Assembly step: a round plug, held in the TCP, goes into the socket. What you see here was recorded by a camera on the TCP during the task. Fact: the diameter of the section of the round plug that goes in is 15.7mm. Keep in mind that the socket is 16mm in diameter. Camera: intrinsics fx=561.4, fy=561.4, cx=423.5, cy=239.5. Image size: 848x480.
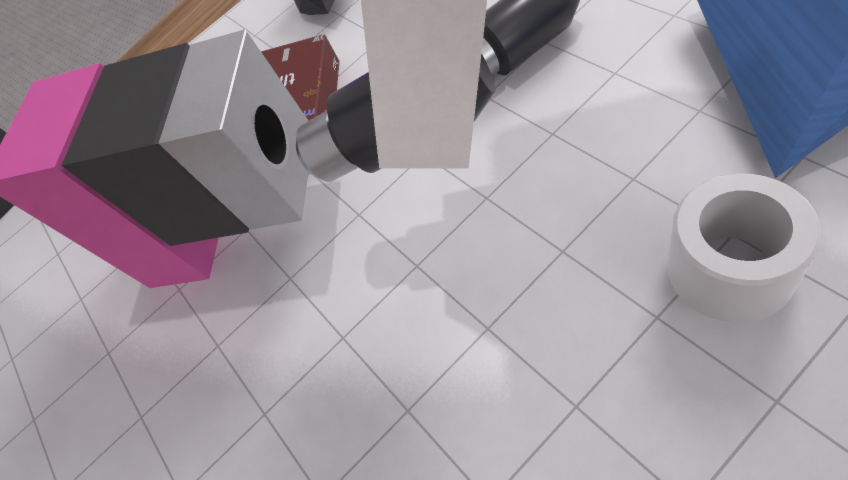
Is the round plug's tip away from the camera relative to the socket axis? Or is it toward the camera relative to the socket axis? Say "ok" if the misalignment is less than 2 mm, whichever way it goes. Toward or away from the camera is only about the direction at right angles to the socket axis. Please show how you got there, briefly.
Tip at [310, 157], socket at [270, 134]
Gap along the axis ≈ 12.8 mm
Pushed straight in, it lands at [265, 166]
Its miss has a component of 13.2 px toward the camera
Scale that way ≈ 1.84 px/mm
Offset = 13.2 / 1.84 = 7.2 mm
=> toward
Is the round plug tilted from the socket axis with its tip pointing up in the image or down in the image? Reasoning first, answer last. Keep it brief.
Tip at [310, 157]
30 mm back along its center line: [410, 102]
If it were straight, that would be at [424, 133]
The difference has a component of 33.5 px up in the image
At about 4.36 px/mm, that's 33.5 / 4.36 = 7.7 mm
Its rear end leans asin(7.7 / 30) = 15° that way, so its tip points down in the image
=> down
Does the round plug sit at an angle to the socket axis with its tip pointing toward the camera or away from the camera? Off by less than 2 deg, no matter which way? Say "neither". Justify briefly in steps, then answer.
If it were straight, the round plug would be seen about 66° from end-on
It's seen about 60° from end-on
Its rear end leans 66 - 60 = 6° toward the camera, so its tip points away from the camera
=> away
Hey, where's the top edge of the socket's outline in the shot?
[263, 104]
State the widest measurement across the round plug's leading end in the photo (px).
45 px
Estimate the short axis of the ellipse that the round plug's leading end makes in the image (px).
21 px
